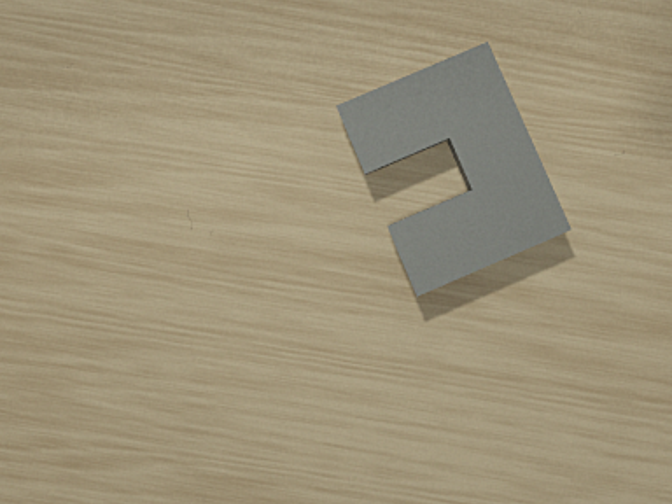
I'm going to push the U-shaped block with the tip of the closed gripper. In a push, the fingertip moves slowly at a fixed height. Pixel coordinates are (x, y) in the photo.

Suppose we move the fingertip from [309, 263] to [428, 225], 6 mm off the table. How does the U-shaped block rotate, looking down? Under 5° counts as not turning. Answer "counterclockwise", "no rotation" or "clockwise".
counterclockwise
